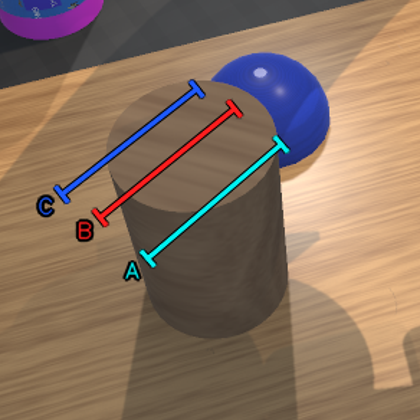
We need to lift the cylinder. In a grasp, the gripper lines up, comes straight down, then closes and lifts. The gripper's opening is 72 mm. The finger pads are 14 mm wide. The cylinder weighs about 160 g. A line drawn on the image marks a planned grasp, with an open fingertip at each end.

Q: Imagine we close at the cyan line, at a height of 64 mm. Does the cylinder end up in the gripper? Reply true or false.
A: true
